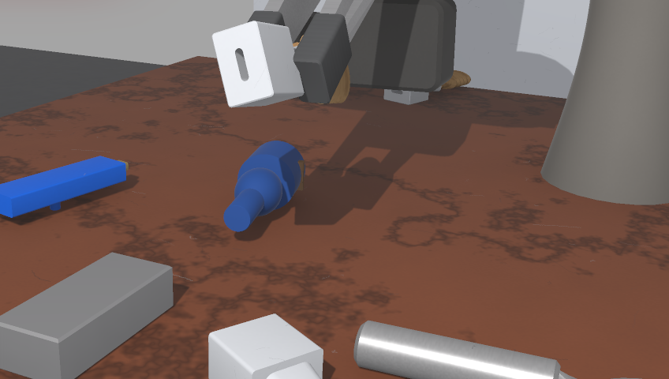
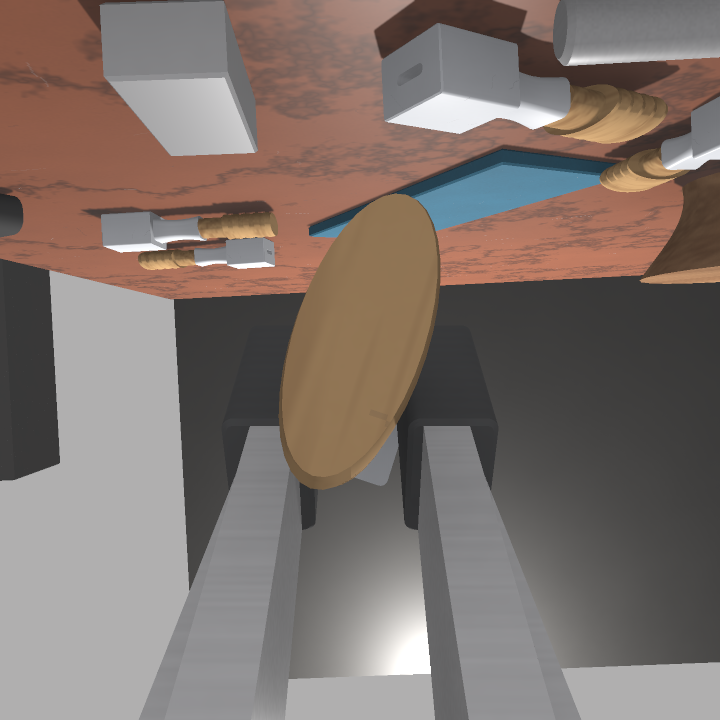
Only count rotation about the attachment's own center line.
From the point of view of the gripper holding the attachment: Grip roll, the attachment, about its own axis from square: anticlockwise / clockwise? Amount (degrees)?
Clockwise, 18°
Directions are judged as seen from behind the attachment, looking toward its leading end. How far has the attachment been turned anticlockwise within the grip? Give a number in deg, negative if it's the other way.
-18
